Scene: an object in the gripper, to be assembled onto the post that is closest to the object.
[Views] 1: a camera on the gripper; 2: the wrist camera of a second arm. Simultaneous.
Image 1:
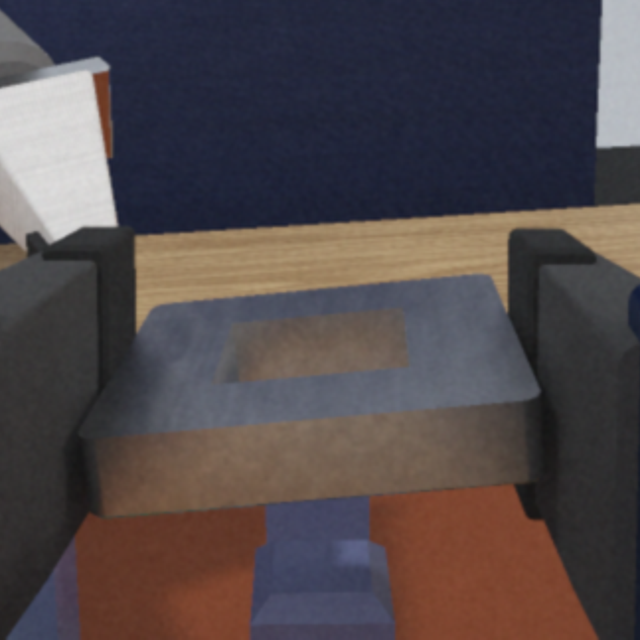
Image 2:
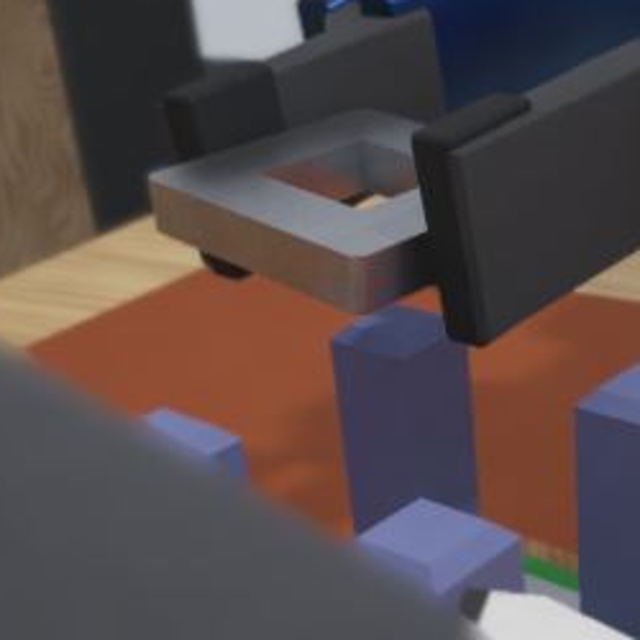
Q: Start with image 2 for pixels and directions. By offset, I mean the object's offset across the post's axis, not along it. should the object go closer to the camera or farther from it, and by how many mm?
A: farther from the camera, 2.7 mm

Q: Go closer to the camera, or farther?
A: Farther.

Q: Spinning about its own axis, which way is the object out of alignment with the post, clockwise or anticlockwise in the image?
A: It's out clockwise.

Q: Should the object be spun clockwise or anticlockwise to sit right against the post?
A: anticlockwise

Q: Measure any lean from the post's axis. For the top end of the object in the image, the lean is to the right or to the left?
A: right

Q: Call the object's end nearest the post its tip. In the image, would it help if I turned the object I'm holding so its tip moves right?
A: Yes

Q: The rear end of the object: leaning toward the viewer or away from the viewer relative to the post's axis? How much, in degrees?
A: Toward, 5.5 degrees

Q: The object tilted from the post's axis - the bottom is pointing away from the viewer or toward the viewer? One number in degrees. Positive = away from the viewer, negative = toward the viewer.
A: +5.5

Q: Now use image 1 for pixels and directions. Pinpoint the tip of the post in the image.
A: x=321, y=565

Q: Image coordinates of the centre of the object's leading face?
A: x=321, y=413

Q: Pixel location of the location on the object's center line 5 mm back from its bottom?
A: x=316, y=365

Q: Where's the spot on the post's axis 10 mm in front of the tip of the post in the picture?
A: x=320, y=472

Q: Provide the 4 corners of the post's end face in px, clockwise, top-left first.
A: x=273, y=540, x=367, y=540, x=372, y=592, x=271, y=593

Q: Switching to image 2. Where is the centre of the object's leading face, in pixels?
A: x=364, y=226

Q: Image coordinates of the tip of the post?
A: x=397, y=320

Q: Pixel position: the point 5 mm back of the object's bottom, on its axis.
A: x=362, y=190

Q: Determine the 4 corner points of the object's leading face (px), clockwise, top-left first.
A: x=150, y=230, x=366, y=155, x=572, y=222, x=362, y=319

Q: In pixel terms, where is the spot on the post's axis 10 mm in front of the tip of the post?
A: x=390, y=250

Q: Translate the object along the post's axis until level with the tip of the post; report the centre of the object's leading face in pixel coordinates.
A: x=375, y=329

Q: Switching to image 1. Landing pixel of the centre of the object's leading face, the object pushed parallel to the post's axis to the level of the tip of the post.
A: x=322, y=544

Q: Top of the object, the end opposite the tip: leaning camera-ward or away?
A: Away
